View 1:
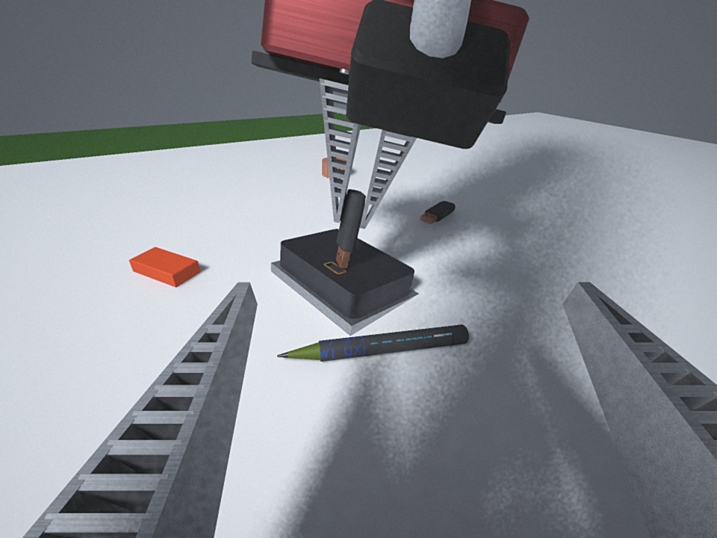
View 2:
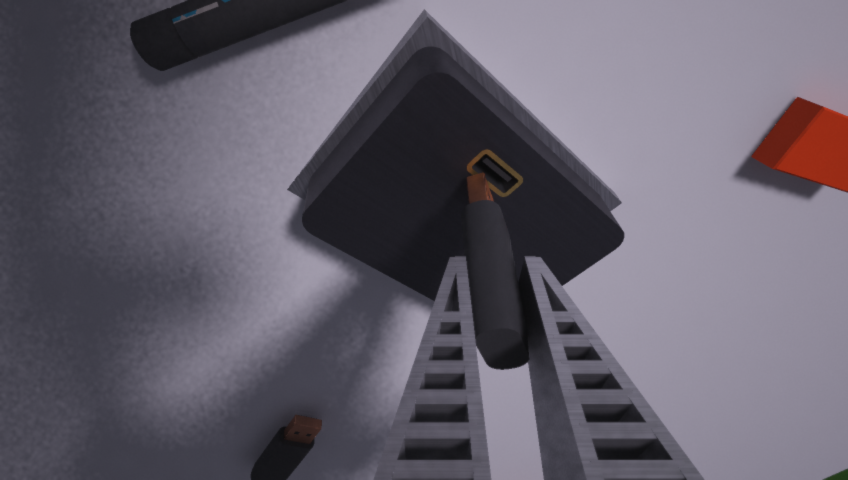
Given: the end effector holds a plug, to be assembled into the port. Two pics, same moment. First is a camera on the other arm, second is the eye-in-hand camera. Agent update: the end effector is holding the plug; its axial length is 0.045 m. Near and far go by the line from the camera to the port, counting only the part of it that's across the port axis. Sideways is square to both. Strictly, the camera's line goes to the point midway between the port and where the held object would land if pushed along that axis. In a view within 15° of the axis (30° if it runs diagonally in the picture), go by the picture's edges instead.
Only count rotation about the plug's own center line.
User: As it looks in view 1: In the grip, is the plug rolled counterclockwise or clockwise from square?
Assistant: counterclockwise
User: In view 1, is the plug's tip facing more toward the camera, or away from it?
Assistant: away
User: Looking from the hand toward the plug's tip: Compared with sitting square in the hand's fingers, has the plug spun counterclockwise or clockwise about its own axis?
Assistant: counterclockwise
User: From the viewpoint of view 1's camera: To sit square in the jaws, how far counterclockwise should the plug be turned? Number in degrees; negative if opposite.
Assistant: -20
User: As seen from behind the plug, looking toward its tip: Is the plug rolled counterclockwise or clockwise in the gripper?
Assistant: counterclockwise
